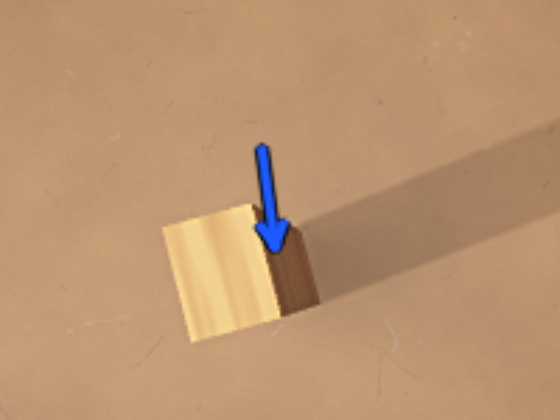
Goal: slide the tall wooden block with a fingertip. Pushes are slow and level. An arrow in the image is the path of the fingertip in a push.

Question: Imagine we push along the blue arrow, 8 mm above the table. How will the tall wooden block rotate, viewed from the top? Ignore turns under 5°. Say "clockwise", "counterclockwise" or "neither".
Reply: neither
